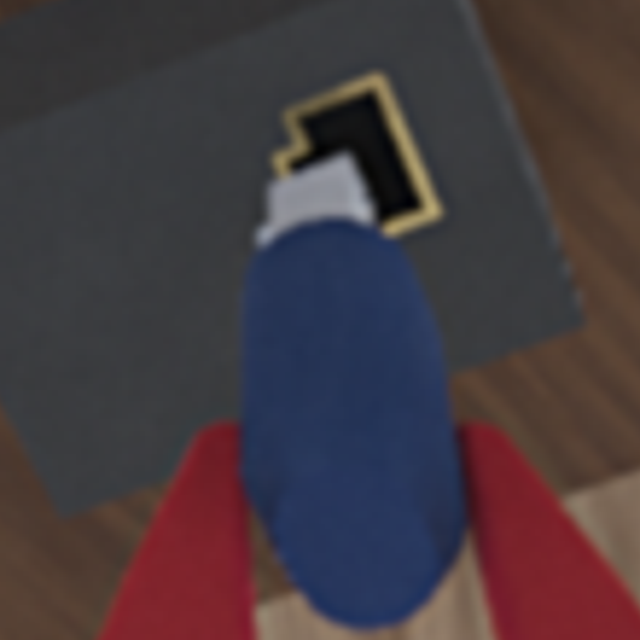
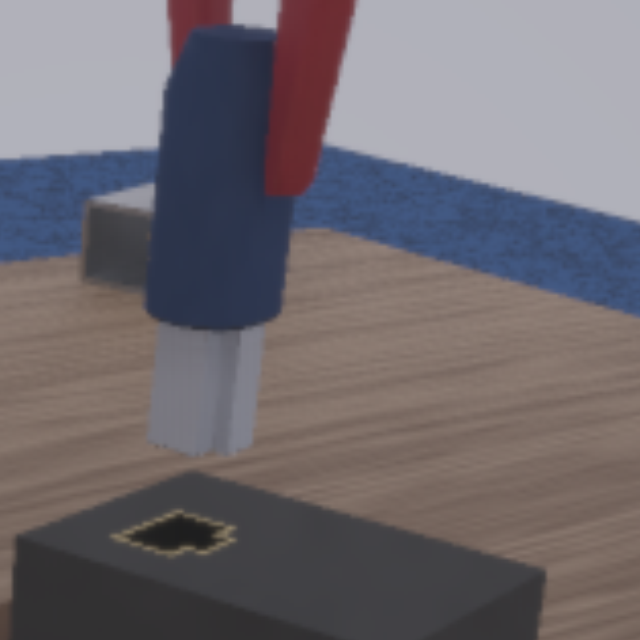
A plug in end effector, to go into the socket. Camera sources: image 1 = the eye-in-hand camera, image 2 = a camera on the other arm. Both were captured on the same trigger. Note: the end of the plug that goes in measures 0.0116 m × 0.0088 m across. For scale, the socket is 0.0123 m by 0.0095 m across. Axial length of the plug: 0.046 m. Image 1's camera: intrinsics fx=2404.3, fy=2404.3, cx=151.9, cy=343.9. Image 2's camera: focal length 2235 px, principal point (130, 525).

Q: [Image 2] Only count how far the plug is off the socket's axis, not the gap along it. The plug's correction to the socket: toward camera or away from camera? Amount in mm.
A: Away from camera, 1.9 mm.
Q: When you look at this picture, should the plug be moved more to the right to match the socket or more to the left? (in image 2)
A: left
